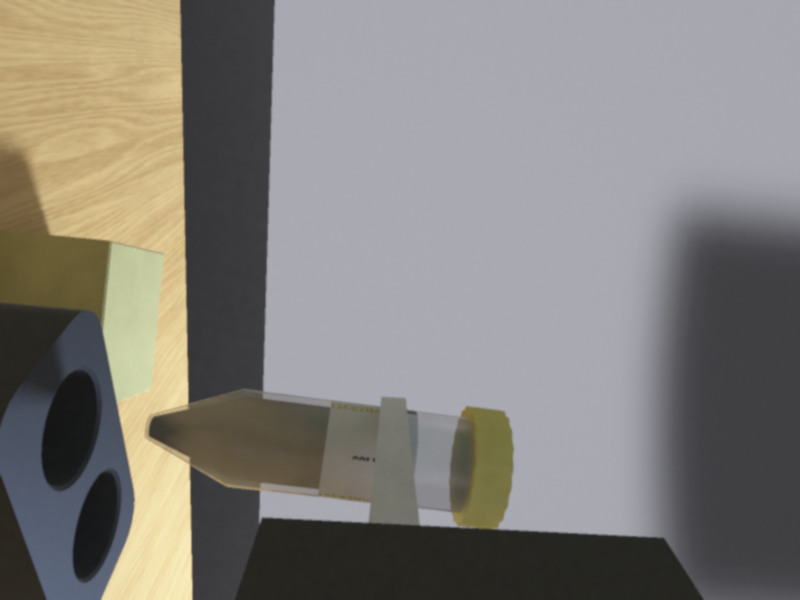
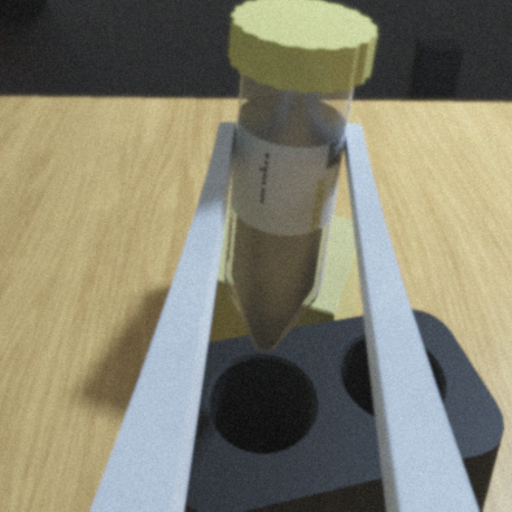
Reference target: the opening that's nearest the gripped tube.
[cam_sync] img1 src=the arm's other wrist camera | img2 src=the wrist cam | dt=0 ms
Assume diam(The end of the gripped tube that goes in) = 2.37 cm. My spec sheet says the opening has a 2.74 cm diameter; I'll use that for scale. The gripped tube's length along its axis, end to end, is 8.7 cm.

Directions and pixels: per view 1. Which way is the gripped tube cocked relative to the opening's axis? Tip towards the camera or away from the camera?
towards

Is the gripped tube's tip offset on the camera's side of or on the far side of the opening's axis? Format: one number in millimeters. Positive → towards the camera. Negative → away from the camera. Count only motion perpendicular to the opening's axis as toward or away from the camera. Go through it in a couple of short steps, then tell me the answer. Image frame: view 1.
View 1: tip at (148, 426), opening at (74, 427)
View 2: tip at (264, 343), opening at (261, 400)
Let g be the gap along the axis, d the offset away from view 1's camera, and s the offset downward in view 1
s ≈ -1.7 mm
In view 1 it looks 16.0 mm out along the axis: 0.92 g + 0.4 d = 16.0
In view 2 it looks 0.0 mm across the axis (right is positive): 0.51 d + 0.86 s = 0.0
Solving: g = 16.1 mm, d = 2.9 mm
Answer: -2.9

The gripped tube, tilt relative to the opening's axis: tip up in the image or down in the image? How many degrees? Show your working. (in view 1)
Tip at (148, 426)
50 mm back along its center line: (351, 450)
If it were straight, that would be at (352, 442)
The difference has a component of 8.1 px down in the image
At about 4.12 px/mm, that's 8.1 / 4.12 = 2.0 mm
Its tail end leans asin(2.0 / 50) = 2° that way, so its tip points up in the image
Answer: up, 2 degrees

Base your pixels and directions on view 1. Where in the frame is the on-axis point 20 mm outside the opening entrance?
(159, 434)

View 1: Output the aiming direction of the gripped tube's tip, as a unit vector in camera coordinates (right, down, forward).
[-0.99, -0.14, -0.09]

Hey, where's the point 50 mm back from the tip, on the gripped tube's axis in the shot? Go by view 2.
(285, 176)

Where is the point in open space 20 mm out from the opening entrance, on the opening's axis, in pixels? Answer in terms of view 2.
(264, 343)

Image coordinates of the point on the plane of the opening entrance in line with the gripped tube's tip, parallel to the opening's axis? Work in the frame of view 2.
(262, 388)

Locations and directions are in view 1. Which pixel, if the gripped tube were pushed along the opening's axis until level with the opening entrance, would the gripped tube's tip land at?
(81, 420)
